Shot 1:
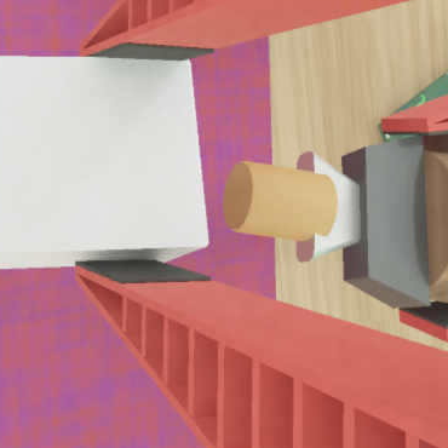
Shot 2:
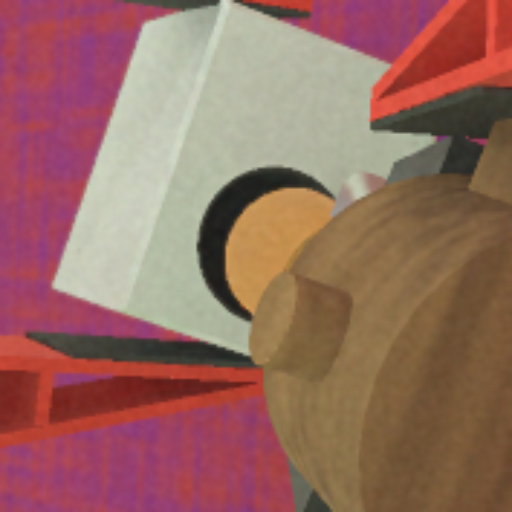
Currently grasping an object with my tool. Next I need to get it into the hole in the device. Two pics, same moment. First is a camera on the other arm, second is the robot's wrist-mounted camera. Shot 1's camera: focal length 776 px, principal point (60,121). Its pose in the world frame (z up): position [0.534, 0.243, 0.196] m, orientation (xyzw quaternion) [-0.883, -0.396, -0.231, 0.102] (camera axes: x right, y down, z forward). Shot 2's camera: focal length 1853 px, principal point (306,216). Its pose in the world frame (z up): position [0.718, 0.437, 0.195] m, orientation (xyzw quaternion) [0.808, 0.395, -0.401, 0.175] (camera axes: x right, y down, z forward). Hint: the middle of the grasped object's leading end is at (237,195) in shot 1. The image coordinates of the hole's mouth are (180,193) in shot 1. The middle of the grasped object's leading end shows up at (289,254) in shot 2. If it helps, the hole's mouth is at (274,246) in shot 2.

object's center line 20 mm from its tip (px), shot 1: (324,208)
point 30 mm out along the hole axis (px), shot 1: (315,190)
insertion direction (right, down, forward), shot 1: [-0.99, 0.01, -0.16]
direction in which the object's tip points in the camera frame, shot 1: [-0.97, -0.16, -0.19]
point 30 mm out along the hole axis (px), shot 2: (364,259)
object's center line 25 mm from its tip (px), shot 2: (373,310)
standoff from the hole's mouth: 11.6 mm
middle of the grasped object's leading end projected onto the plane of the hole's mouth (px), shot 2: (258,249)
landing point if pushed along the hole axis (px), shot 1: (183,196)
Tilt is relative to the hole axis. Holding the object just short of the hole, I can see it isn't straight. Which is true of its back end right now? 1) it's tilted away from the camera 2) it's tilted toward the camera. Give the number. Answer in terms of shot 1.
1
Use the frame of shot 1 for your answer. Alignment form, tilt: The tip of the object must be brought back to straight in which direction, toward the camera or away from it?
The tip must be brought back 3° away from the camera.
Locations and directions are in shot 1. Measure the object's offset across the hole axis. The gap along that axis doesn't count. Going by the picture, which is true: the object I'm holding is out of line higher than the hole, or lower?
lower
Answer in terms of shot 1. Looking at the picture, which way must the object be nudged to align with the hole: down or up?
Up
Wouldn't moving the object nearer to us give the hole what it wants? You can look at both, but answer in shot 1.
No
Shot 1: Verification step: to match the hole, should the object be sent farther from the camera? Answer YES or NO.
YES
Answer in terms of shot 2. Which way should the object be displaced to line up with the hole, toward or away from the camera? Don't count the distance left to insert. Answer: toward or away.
away
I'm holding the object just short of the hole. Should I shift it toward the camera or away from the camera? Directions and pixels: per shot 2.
I should shift it away from the camera.
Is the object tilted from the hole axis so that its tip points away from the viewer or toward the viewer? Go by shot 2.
toward
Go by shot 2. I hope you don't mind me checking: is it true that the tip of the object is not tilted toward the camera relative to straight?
No
